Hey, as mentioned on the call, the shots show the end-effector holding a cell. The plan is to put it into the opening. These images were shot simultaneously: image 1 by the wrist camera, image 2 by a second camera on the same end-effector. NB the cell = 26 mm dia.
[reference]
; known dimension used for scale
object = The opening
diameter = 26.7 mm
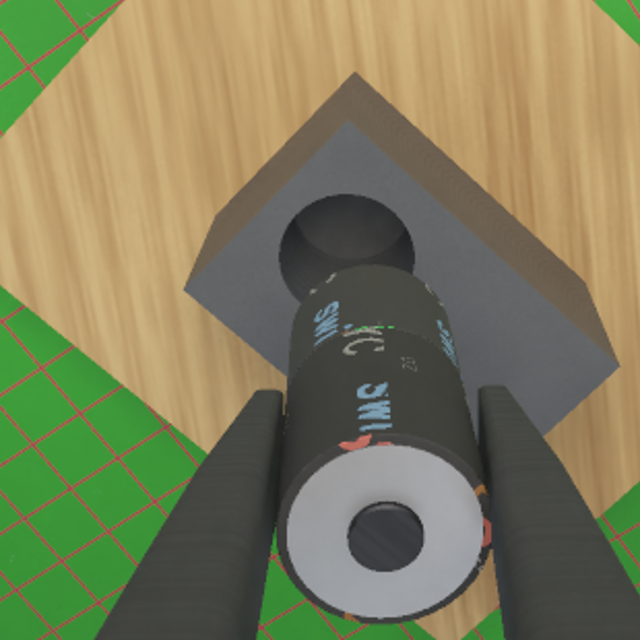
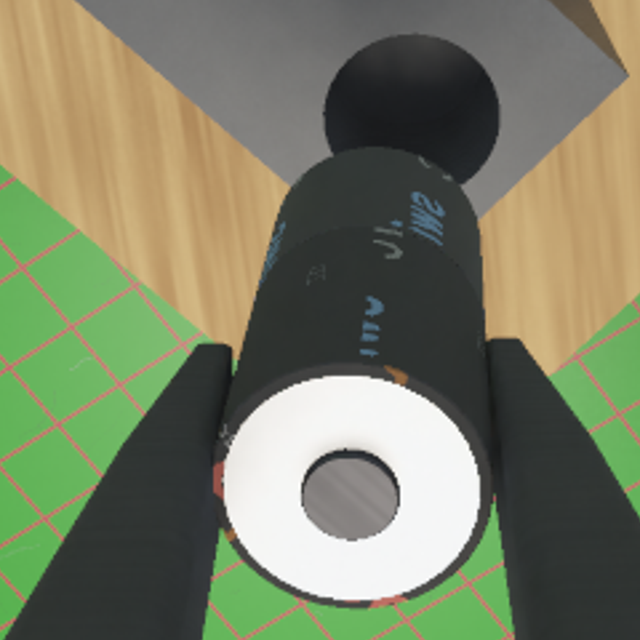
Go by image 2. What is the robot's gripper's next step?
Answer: Tilt the cell's back end 3° to the right, pivoting on its tip. Shift the cell 5.5 mm to the right and 1.7 mm toward the viewer. Then slide it straight in.
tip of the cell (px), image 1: (370, 338)
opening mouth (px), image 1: (346, 258)
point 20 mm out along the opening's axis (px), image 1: (342, 302)
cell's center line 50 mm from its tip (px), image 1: (385, 533)
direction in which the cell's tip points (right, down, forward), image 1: [-0.05, -0.24, 0.97]
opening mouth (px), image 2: (411, 118)
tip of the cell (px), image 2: (377, 242)
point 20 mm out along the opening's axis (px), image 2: (415, 171)
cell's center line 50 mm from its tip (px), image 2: (350, 490)
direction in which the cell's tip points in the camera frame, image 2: [0.05, -0.25, 0.97]
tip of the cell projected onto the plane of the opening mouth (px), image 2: (376, 130)
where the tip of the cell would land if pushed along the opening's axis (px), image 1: (374, 249)
